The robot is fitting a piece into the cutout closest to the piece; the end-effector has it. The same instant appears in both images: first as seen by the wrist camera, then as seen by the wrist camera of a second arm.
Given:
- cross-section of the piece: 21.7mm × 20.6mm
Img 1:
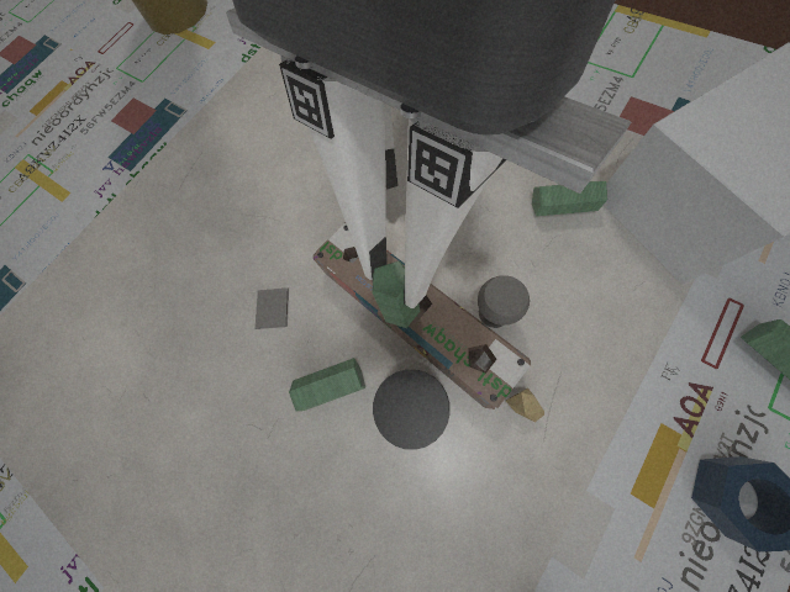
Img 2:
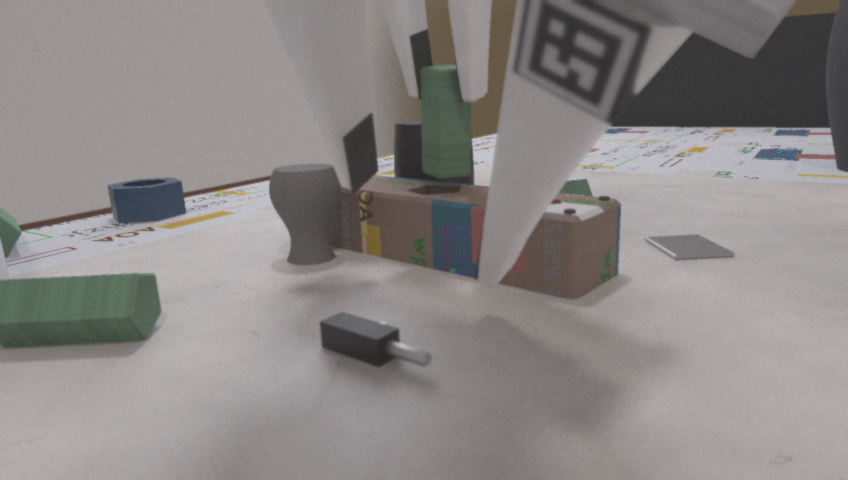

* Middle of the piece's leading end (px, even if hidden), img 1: (401, 312)
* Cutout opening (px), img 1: (411, 302)
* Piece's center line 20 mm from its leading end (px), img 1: (397, 299)
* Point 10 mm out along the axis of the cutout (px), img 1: (410, 298)
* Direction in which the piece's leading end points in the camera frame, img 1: [0.13, 0.40, 0.91]
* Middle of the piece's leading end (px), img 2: (448, 173)
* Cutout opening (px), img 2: (435, 189)
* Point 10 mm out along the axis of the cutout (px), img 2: (434, 166)
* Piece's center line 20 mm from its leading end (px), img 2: (448, 127)
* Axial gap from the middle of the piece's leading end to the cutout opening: 6 mm
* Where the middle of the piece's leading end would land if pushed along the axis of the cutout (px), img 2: (448, 186)
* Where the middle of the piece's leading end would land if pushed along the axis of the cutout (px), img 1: (402, 314)
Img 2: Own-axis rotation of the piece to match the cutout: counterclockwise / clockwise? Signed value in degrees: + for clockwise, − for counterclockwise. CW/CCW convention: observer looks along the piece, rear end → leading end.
3
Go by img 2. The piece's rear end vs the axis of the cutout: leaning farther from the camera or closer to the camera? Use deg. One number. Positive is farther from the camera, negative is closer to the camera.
-7
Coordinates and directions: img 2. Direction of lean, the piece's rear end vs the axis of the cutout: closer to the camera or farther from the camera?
Closer
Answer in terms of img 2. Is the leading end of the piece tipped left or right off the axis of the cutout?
Left
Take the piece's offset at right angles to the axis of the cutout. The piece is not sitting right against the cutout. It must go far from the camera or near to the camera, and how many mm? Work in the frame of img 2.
Near to the camera, by 7 mm.
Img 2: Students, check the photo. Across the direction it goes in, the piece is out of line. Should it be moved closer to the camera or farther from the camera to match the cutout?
Closer
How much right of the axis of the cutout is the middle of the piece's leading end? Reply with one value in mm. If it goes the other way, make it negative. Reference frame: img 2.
6
